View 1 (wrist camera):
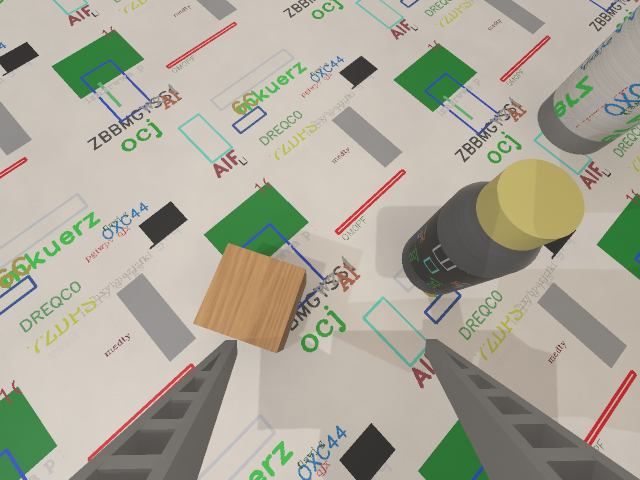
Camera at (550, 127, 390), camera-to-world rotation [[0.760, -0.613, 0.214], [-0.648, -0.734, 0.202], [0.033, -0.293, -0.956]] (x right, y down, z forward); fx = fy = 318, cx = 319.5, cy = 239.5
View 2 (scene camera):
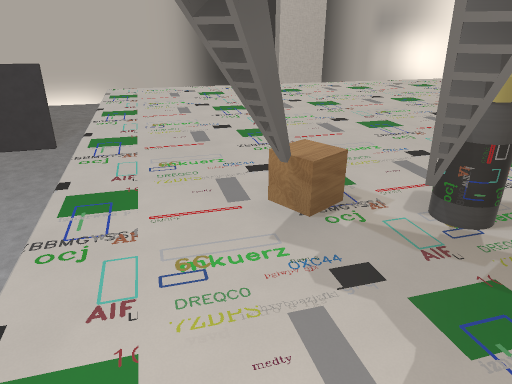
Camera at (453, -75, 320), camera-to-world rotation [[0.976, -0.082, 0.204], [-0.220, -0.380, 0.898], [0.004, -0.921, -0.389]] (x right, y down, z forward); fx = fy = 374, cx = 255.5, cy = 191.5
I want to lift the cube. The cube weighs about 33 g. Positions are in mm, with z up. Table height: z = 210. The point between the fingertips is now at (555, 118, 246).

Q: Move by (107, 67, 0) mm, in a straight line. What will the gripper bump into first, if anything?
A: The cube

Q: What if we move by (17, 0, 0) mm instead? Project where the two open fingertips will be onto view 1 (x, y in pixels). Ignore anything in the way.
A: (269, 319) and (452, 319)
